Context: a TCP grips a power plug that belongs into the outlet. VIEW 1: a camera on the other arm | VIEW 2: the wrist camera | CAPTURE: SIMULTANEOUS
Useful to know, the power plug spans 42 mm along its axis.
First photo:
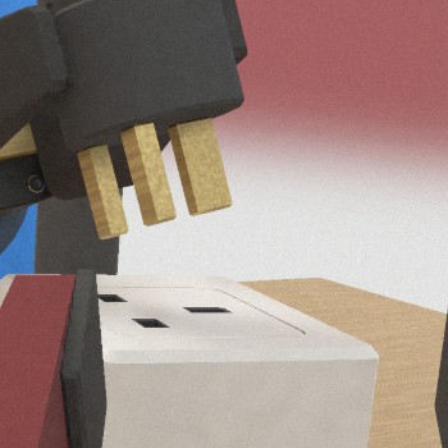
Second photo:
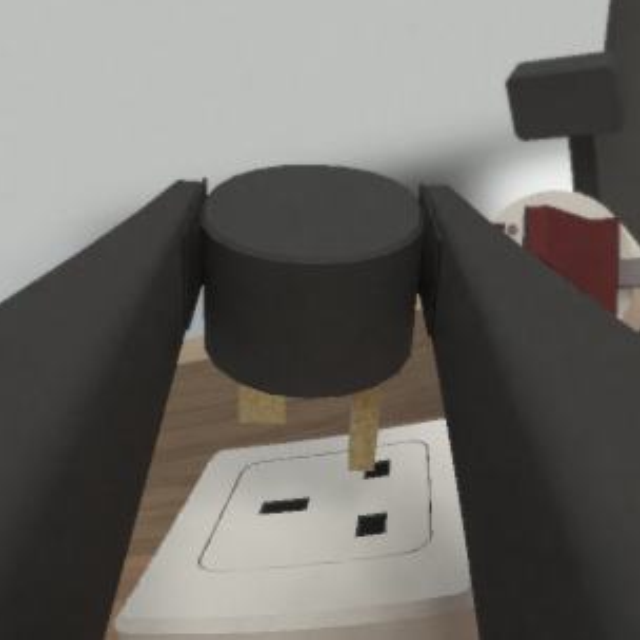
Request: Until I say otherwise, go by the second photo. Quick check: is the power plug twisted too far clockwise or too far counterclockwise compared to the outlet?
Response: counterclockwise

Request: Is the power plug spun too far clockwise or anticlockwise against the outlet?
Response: anticlockwise

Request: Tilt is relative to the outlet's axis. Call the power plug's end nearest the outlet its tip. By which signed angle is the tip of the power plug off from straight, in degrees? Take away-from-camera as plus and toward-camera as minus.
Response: +18.3°

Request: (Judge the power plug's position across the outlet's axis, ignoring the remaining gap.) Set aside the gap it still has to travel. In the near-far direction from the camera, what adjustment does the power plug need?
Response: Move it farther from the camera.

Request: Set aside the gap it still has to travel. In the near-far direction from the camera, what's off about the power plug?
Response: It's too near the camera.

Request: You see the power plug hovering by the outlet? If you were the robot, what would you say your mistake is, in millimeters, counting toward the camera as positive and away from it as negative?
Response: +1.4 mm

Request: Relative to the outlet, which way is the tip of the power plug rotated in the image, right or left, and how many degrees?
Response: Left, 11.0 degrees

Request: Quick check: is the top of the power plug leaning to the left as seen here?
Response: No.
